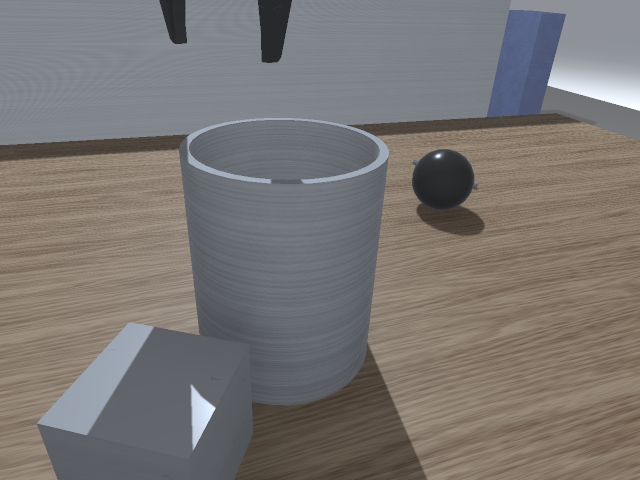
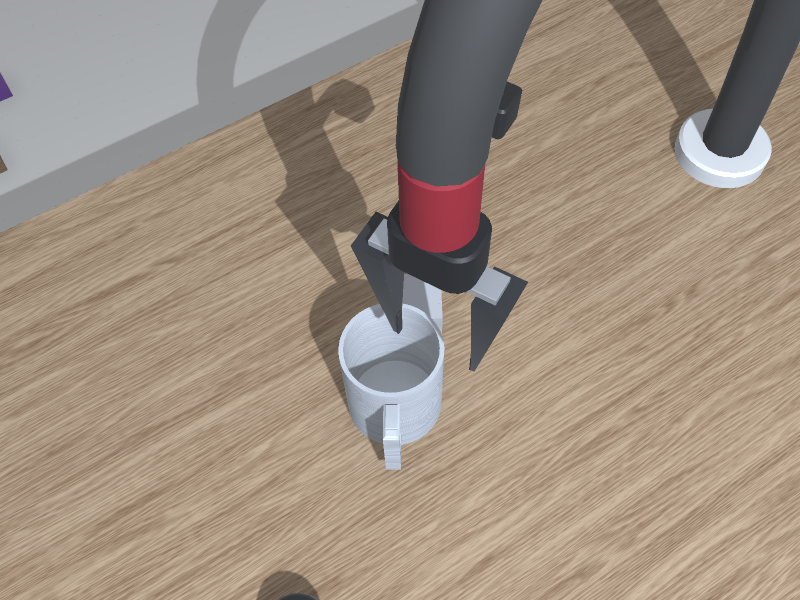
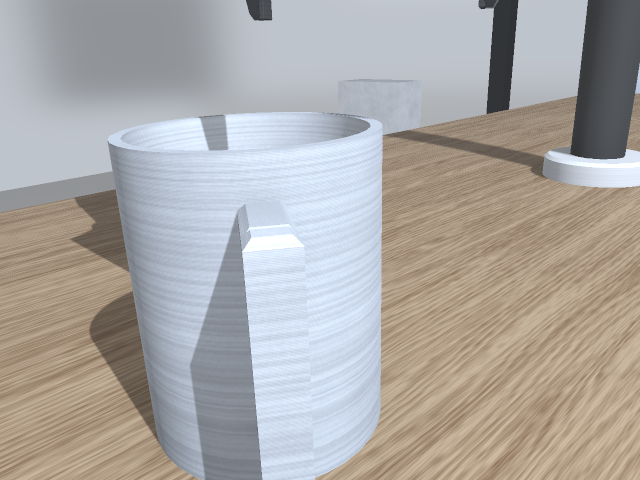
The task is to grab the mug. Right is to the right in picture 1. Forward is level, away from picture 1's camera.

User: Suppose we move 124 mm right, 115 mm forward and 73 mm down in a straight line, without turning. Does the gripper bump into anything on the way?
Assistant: No
